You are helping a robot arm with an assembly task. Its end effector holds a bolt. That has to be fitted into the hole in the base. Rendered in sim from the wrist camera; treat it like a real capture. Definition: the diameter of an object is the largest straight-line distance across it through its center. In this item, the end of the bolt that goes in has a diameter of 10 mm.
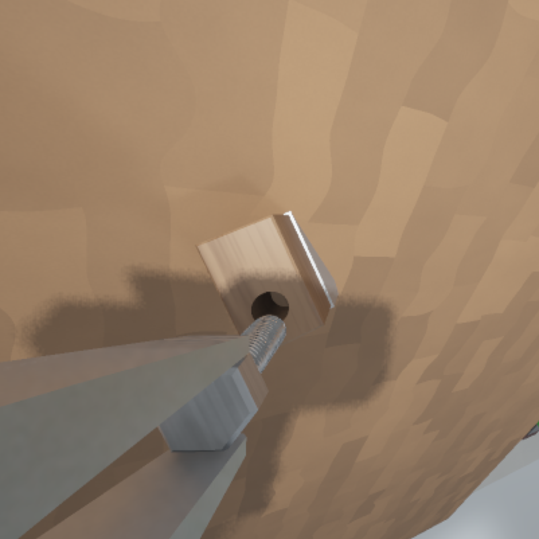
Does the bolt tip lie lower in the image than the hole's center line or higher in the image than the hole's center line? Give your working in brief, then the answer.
Tip at x=268, y=331, hole at x=270, y=308
Gap along the axis ≈ 1.5 mm
Pushed straight in, it lands at x=270, y=329
Its miss has a component of 20.5 px toward the bottom of the picture
Scale that way ≈ 3.36 px/mm
Offset = 20.5 / 3.36 = 6.1 mm
Answer: lower
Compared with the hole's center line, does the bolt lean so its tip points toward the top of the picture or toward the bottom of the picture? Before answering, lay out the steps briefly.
Tip at x=268, y=331
30 mm back along its center line: x=227, y=381
If it were straight, that would be at x=232, y=376
The difference has a component of 5.2 px toward the bottom of the picture
At about 4.77 px/mm, that's 5.2 / 4.77 = 1.1 mm
Its tail end leans asin(1.1 / 30) = 2° that way, so its tip points toward the top of the picture
Answer: up
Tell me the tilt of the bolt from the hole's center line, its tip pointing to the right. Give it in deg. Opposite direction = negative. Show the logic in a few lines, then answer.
Tip at x=268, y=331
30 mm back along its center line: x=227, y=381
If it were straight, that would be at x=232, y=376
The difference has a component of 4.7 px to the left
At about 5.34 px/mm, that's 4.7 / 5.34 = 0.9 mm
Its tail end leans asin(0.9 / 30) = 2° that way, so its tip points to the right
Answer: 2
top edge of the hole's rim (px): x=270, y=291
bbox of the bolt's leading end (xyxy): [251, 314, 286, 347]
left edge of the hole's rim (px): x=251, y=310
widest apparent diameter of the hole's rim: 38 px
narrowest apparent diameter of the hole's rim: 34 px
